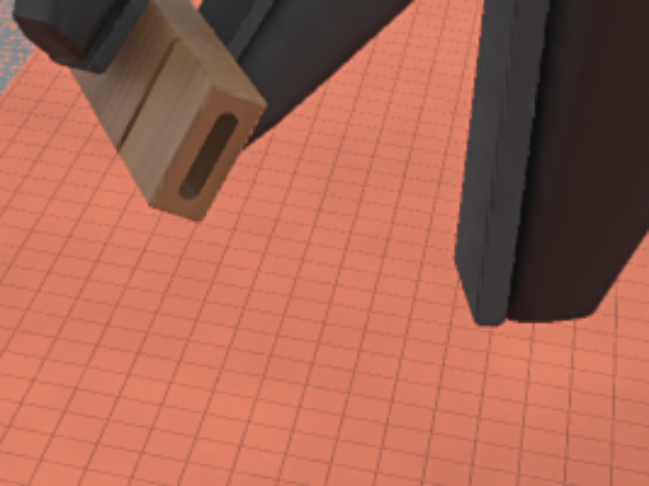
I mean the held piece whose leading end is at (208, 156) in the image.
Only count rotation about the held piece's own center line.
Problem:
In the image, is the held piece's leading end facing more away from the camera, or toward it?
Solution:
toward
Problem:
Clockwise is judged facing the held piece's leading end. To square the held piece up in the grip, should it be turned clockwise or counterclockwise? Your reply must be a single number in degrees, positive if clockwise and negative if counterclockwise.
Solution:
19
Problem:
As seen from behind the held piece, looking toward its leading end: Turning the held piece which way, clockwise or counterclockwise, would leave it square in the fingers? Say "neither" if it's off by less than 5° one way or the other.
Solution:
counterclockwise
